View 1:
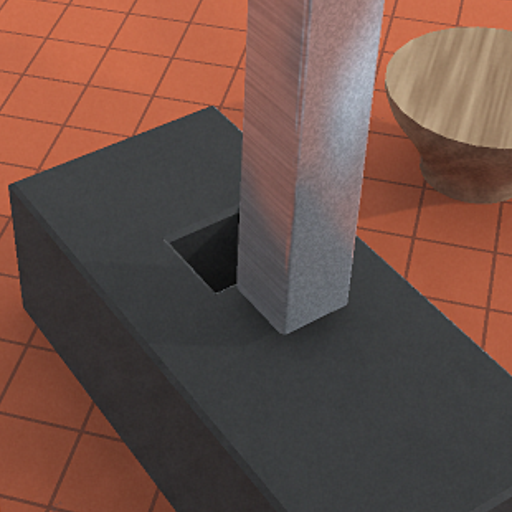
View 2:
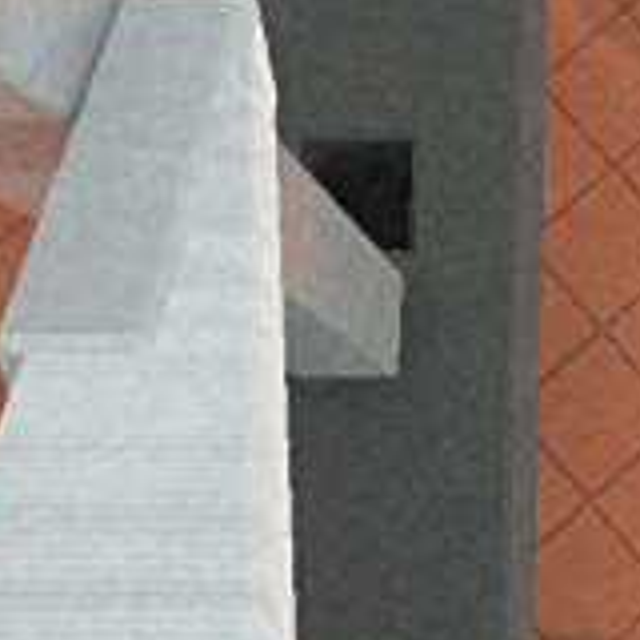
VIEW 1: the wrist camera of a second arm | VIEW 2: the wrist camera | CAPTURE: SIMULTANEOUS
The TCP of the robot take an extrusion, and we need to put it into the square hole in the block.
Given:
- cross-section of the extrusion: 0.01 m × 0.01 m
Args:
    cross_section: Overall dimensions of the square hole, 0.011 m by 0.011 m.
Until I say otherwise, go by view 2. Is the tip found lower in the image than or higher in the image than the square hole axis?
Lower

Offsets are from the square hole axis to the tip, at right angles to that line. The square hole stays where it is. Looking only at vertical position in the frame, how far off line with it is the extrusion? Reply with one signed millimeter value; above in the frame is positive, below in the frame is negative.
-13.1 mm

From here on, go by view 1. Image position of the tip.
(291, 294)

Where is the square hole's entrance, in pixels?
(227, 247)

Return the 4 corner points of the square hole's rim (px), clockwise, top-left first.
(168, 238), (238, 208), (287, 256), (215, 289)

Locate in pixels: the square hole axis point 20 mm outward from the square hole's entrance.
(231, 124)

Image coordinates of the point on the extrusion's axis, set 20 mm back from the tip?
(301, 166)

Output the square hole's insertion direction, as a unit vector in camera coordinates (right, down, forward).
[0.01, 0.76, 0.65]

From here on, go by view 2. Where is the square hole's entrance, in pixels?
(353, 192)

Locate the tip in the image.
(346, 323)

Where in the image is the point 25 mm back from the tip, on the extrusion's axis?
(288, 276)

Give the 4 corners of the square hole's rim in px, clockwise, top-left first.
(299, 137), (412, 137), (407, 248), (293, 248)

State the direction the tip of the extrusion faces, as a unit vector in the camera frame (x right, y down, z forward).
[0.00, 0.23, 0.97]

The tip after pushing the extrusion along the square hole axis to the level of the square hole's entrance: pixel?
(351, 327)

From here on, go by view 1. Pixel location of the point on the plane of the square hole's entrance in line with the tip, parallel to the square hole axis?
(290, 307)
